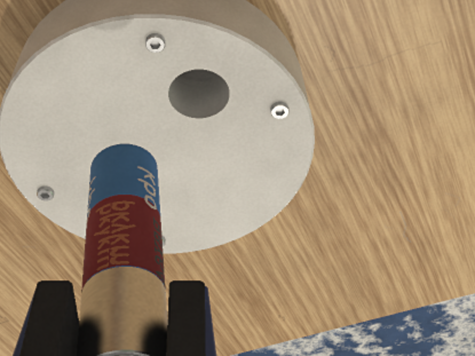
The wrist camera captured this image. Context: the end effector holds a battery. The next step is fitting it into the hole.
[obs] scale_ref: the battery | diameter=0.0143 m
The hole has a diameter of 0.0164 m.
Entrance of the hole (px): (198, 94)
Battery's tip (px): (124, 169)
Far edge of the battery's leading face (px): (123, 194)
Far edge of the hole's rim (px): (196, 118)
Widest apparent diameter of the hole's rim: 61 px
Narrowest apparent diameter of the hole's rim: 49 px
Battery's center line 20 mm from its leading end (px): (123, 236)
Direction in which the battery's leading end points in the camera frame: [-0.09, -0.52, 0.85]
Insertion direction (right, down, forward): [0.00, -0.59, 0.81]
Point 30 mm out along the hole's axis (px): (199, 173)
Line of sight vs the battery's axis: 39°
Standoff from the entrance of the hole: 36.4 mm
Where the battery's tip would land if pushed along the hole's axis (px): (136, 71)
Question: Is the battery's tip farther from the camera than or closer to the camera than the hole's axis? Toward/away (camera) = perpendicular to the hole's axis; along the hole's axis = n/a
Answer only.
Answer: Closer
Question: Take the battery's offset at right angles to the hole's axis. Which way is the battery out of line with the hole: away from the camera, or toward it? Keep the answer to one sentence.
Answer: It is out of line toward the camera.
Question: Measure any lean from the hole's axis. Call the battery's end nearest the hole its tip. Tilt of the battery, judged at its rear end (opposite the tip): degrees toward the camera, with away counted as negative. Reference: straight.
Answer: 5°
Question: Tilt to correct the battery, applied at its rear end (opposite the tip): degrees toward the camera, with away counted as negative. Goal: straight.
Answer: -5°
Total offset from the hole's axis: 17.7 mm
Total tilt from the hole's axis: 7°
